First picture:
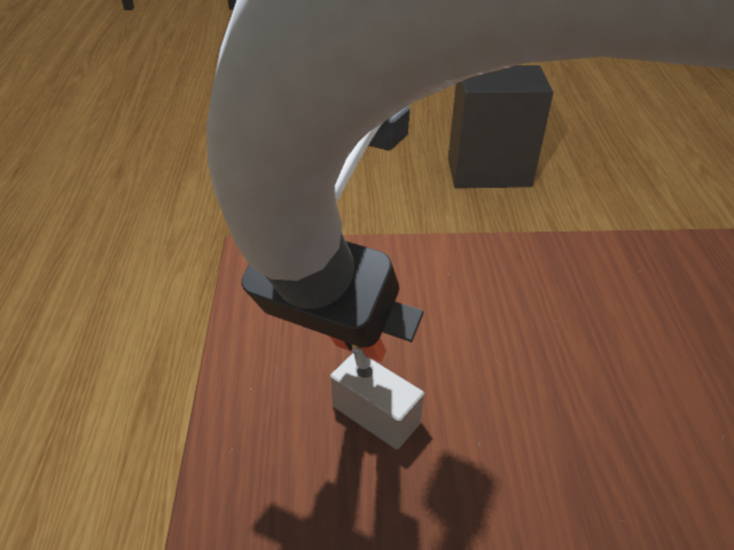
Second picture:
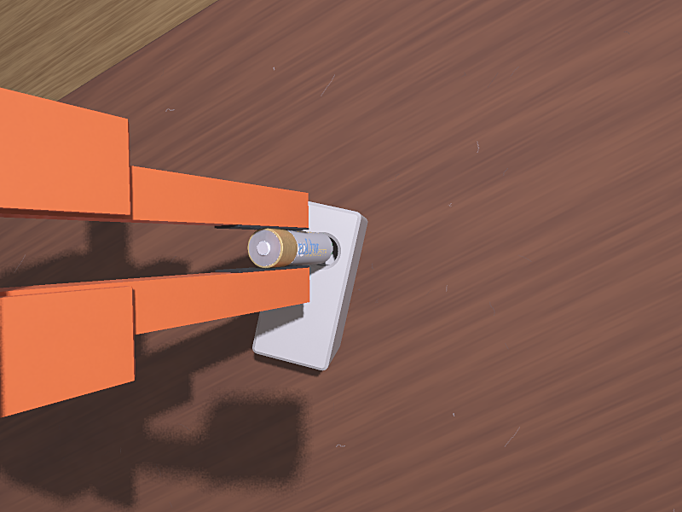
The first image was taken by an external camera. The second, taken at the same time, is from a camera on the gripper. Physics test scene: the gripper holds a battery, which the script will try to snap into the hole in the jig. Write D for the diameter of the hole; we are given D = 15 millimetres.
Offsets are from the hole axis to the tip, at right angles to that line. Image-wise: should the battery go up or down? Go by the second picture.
Down
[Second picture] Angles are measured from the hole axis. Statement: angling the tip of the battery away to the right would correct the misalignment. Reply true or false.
false
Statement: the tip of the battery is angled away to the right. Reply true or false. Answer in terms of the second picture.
true
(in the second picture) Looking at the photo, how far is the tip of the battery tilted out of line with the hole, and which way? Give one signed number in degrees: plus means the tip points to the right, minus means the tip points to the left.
13°
